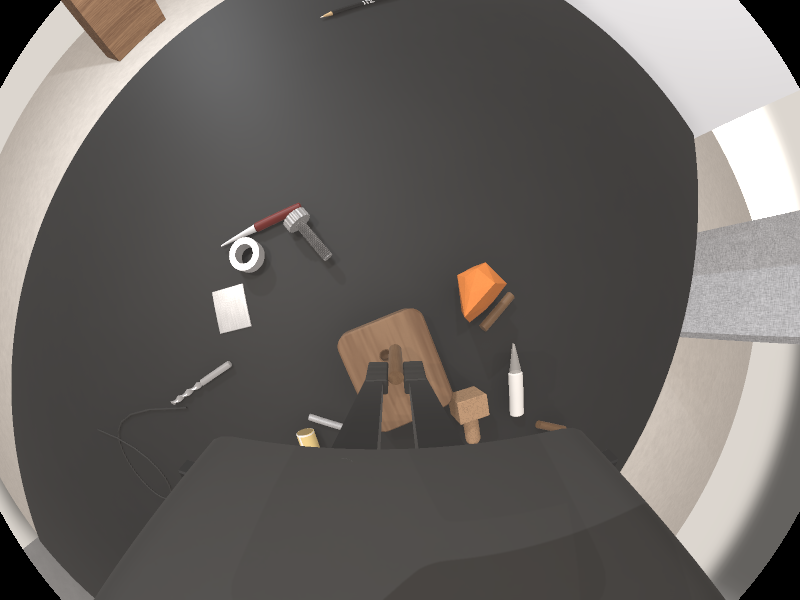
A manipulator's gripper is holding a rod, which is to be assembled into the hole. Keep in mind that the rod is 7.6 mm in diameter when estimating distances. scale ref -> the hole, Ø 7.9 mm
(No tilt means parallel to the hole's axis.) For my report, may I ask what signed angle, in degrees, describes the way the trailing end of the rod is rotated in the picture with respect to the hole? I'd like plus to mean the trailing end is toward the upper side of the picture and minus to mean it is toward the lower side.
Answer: -12°
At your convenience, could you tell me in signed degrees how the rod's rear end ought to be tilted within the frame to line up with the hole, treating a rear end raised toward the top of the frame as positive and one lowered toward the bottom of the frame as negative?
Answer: +12°
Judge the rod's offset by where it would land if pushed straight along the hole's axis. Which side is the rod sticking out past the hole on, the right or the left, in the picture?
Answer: right
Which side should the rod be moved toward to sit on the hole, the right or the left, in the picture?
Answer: left
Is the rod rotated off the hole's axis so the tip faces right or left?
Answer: right
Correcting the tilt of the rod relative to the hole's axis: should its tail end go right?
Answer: yes
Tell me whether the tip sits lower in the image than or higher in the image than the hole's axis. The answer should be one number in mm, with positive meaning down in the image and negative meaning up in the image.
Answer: -7
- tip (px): (395, 350)
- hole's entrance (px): (386, 356)
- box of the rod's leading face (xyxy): [388, 344, 401, 355]
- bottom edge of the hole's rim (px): (386, 361)
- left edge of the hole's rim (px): (380, 356)
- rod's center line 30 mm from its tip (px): (395, 371)
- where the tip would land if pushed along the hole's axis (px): (391, 345)
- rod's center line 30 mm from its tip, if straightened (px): (403, 359)
